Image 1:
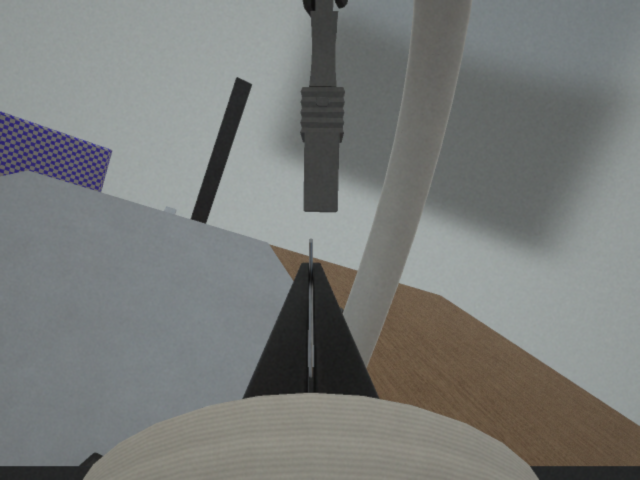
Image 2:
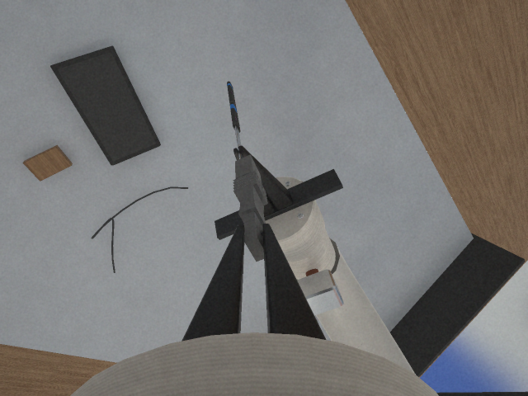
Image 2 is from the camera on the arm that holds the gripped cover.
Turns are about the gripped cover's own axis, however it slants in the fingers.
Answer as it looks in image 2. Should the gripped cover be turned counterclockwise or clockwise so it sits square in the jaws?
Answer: Clockwise

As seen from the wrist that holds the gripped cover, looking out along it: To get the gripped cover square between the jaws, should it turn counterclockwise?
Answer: No
